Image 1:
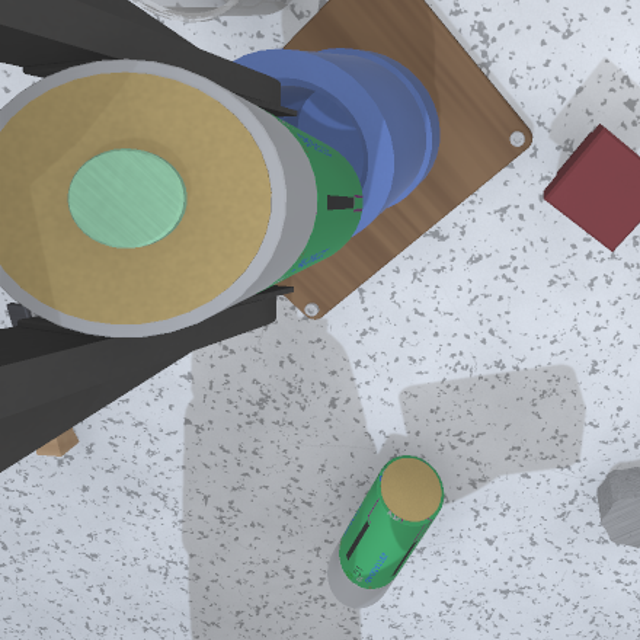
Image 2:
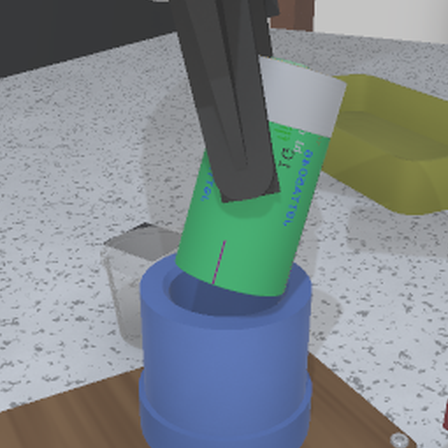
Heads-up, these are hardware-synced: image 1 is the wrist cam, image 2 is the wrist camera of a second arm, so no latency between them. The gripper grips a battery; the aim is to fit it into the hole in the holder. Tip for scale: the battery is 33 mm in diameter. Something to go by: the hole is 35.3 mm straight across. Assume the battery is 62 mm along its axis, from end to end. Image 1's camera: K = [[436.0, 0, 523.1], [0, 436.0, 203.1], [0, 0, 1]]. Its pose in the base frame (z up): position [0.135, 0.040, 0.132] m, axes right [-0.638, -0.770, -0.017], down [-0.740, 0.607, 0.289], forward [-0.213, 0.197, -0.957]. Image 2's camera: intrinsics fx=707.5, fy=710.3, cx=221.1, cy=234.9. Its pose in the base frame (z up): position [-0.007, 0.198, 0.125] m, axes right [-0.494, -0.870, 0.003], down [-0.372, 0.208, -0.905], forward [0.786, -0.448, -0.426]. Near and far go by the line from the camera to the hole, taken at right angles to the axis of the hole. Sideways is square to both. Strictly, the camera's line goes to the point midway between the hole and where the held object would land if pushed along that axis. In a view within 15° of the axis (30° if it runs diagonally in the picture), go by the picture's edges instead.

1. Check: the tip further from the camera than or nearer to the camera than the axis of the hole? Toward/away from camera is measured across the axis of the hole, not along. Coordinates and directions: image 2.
nearer
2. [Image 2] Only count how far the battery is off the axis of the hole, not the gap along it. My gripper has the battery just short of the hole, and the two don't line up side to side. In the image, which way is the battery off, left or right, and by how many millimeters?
Right, 1 mm
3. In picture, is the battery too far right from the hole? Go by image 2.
Yes
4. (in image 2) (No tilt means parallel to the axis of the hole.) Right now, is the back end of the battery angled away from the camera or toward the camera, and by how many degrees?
Away from the camera, 14.7 degrees
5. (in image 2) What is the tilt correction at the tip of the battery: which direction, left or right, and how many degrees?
Right, 15.0°
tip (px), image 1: (295, 201)
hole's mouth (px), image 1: (294, 154)
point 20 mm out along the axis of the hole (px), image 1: (247, 170)
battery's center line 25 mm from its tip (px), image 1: (255, 200)
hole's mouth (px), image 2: (225, 283)
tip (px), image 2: (229, 276)
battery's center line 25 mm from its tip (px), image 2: (253, 193)
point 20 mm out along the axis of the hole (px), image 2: (226, 223)
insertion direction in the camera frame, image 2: [0.00, 0.90, 0.43]
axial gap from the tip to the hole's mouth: 8 mm
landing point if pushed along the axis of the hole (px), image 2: (229, 301)
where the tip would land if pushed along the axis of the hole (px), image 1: (310, 192)
